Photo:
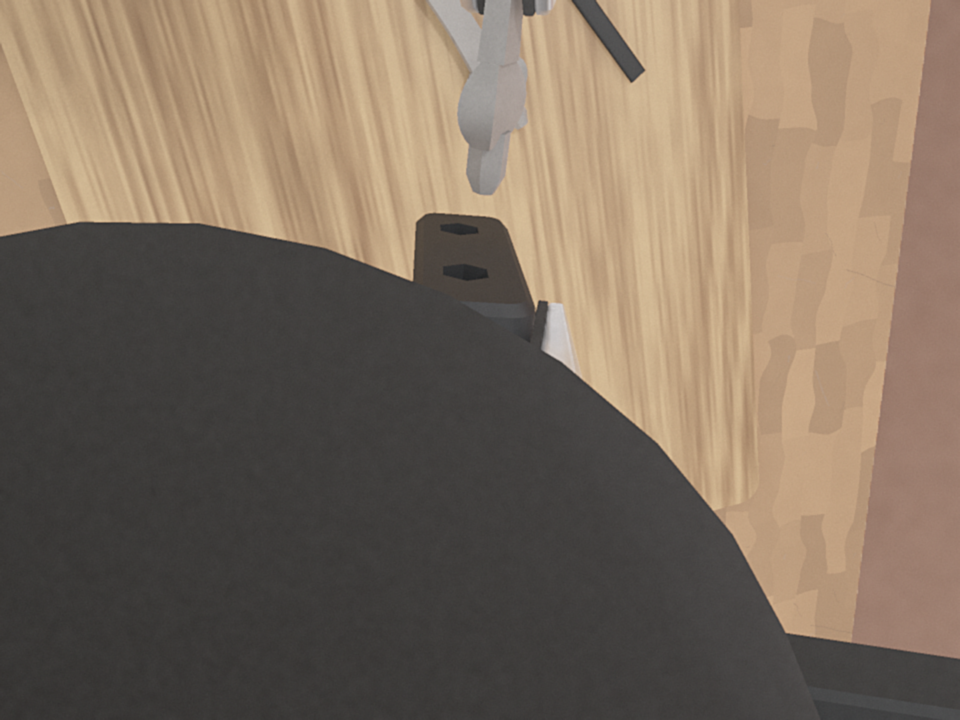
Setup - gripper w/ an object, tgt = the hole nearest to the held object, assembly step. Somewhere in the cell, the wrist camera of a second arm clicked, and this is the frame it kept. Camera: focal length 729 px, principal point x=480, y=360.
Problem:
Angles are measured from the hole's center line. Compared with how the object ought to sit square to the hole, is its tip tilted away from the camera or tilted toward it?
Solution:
Away from the camera
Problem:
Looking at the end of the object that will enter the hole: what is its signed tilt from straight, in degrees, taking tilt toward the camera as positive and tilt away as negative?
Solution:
-3°
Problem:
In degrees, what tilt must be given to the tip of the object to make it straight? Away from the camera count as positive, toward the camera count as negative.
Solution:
-3°
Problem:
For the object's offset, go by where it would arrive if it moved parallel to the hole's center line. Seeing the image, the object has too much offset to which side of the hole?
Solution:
The right
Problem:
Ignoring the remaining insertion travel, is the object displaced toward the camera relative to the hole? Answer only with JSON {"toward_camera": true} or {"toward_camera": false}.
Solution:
{"toward_camera": false}
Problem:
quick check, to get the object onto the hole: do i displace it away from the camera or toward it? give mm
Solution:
toward the camera, 1.7 mm
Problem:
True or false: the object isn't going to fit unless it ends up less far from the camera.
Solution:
True
